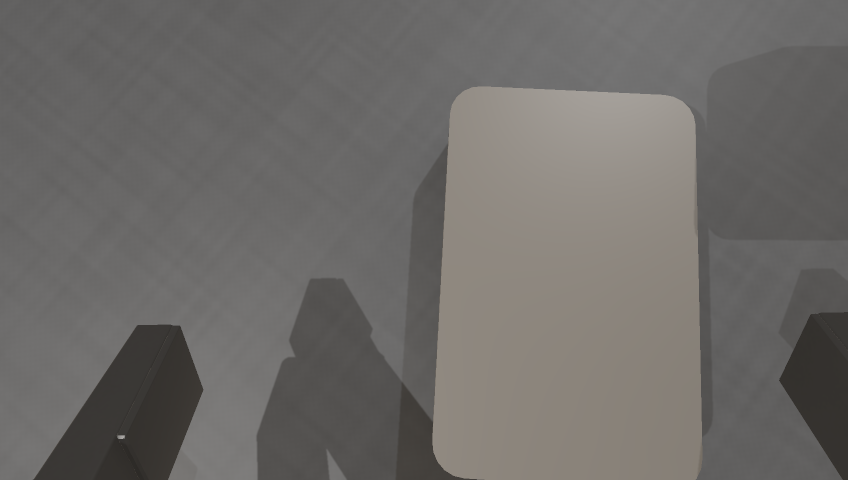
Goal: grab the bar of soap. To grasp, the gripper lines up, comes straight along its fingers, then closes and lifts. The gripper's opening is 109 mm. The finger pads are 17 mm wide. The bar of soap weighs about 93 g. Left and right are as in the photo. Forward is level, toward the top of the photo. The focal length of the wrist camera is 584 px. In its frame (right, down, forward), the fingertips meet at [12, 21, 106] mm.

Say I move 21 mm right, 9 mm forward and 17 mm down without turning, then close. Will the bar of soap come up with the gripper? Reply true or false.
true

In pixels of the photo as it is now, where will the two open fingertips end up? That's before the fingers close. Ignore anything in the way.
[324, 314] and [839, 305]

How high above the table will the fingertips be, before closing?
25 mm
